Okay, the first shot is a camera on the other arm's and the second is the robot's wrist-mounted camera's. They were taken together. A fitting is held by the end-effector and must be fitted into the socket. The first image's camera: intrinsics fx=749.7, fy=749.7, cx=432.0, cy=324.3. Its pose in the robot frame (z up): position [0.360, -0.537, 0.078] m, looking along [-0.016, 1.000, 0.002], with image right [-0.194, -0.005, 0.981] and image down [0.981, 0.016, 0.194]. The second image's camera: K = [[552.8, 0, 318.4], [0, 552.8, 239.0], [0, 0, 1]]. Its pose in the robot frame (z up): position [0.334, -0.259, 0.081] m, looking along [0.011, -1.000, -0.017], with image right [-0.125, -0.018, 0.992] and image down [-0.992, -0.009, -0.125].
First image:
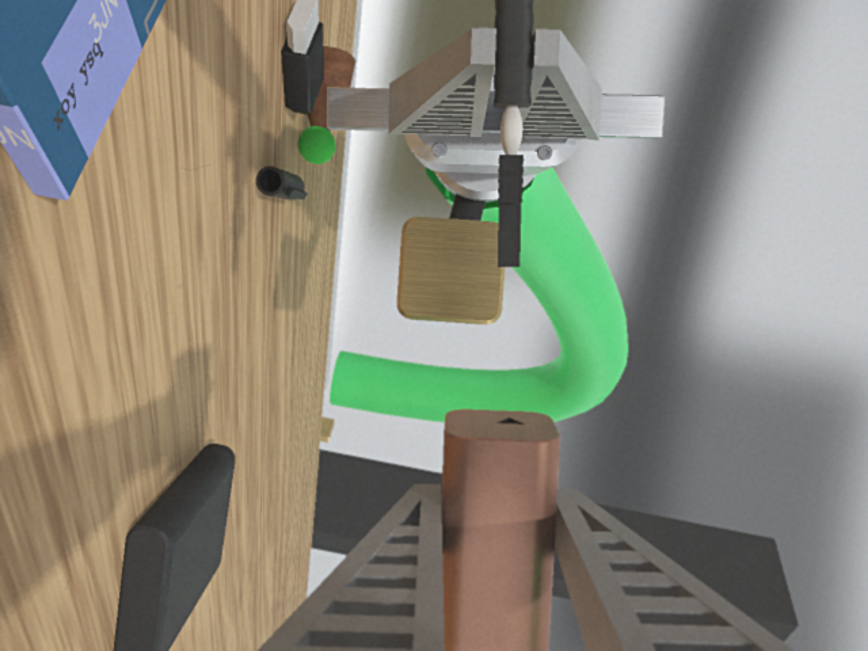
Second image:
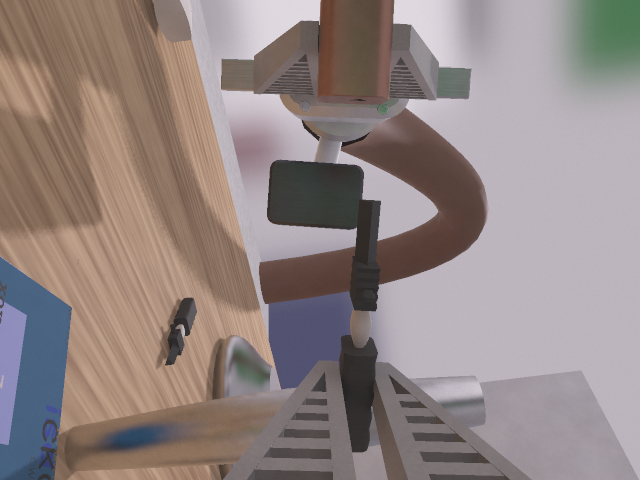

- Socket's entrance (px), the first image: (510, 421)
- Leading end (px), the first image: (508, 266)
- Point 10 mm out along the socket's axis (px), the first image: (512, 364)
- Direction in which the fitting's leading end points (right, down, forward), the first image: [0.00, 0.98, 0.20]
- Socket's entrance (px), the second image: (358, 100)
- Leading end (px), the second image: (371, 200)
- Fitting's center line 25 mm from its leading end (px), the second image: (361, 311)
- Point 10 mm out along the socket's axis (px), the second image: (356, 137)
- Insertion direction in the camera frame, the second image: [0.04, -0.99, -0.14]
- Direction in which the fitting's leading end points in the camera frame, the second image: [0.06, -0.98, -0.20]
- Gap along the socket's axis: 24.7 mm
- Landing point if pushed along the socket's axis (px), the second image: (376, 82)
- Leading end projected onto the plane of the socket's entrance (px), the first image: (503, 380)
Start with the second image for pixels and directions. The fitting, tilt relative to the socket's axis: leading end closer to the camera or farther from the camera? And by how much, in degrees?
4° closer
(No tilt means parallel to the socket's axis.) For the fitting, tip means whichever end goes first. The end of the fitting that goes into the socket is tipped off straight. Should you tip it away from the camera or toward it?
away
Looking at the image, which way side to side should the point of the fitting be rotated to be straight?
Left
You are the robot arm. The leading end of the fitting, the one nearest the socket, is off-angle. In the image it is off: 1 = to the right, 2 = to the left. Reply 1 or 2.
1
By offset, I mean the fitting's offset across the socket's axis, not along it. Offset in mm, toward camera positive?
34.5 mm
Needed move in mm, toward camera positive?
-34.5 mm
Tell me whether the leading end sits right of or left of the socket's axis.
Right
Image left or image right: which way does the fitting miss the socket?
Image right
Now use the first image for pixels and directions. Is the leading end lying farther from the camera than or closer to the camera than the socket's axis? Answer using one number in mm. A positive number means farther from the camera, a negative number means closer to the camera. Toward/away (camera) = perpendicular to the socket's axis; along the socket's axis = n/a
+34.7
